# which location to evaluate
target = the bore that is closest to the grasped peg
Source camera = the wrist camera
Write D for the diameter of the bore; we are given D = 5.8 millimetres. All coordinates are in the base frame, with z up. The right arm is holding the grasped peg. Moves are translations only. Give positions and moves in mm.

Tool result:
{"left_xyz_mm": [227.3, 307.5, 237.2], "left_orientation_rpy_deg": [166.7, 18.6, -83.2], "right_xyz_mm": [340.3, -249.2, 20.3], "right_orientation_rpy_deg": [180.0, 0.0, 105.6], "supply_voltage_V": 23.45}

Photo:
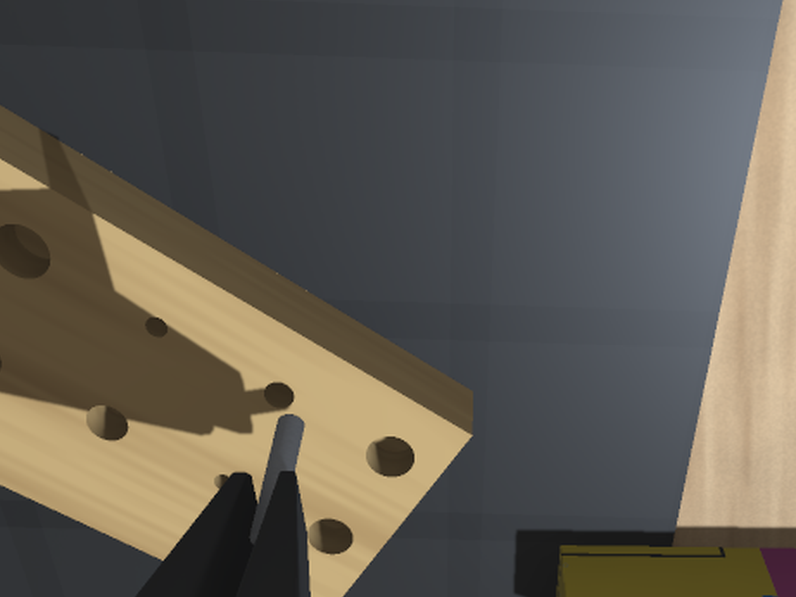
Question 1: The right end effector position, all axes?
[340.3, -249.2, 20.3]

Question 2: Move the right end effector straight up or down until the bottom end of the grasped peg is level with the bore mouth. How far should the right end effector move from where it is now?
[0.0, 0.0, -5.6]

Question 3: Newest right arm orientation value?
[180.0, 0.0, 105.6]

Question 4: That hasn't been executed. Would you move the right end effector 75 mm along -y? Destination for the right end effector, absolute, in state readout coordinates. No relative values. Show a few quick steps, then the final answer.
Now at [340.3, -249.2, 20.3]
Move by [0.0, -75.0, 0.0]
x: 340.3 + 0.0 = 340.3
y: -249.2 - 75.0 = -324.2
z: 20.3 + 0.0 = 20.3
Answer: [340.3, -324.2, 20.3]
